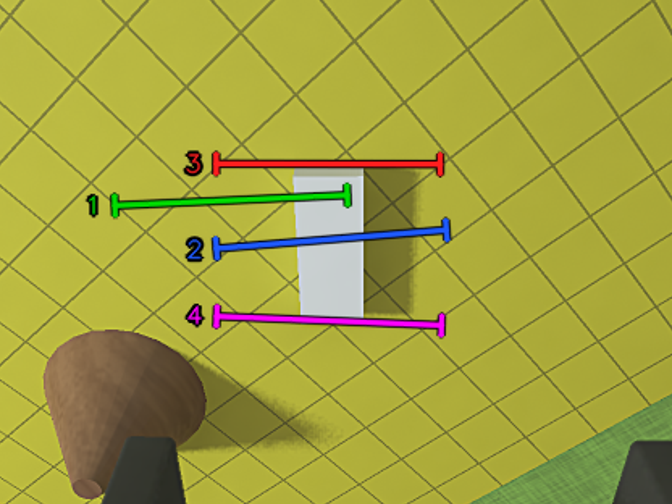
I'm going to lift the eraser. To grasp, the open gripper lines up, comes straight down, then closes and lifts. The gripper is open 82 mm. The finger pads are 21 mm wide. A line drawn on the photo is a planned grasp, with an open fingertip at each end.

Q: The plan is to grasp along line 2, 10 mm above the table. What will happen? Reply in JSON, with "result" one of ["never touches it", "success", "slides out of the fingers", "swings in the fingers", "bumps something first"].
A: {"result": "success"}
